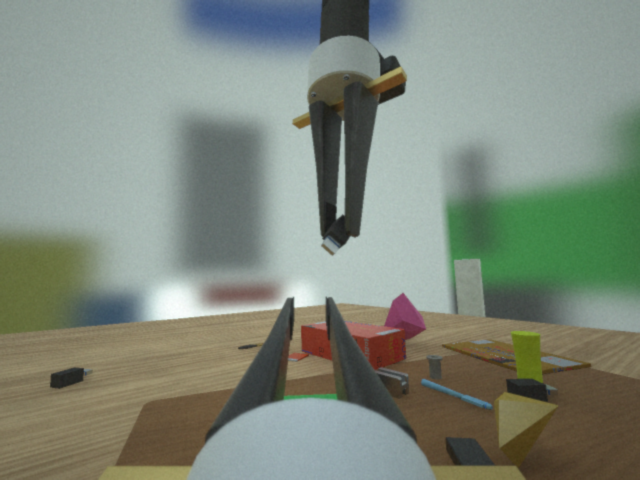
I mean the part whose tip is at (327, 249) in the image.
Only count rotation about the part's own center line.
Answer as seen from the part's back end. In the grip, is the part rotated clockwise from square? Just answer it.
yes
